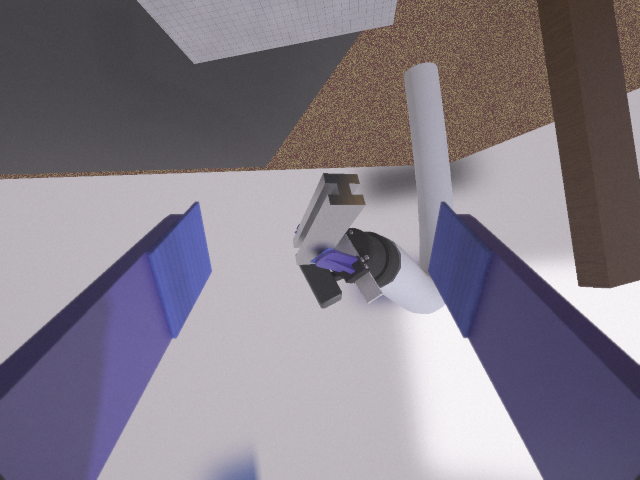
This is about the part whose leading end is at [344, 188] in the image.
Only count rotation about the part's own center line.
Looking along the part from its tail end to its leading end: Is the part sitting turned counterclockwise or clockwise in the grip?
Counterclockwise
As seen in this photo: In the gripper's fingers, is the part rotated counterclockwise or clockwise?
Clockwise
